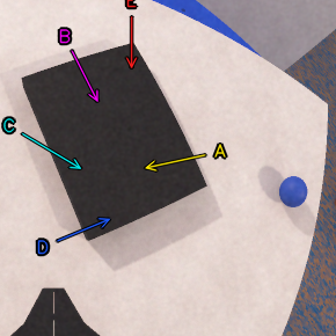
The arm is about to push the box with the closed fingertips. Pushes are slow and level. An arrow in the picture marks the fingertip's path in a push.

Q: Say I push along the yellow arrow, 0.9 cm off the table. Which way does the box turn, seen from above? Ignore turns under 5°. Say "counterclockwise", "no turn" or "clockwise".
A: clockwise

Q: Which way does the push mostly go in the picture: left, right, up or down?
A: left
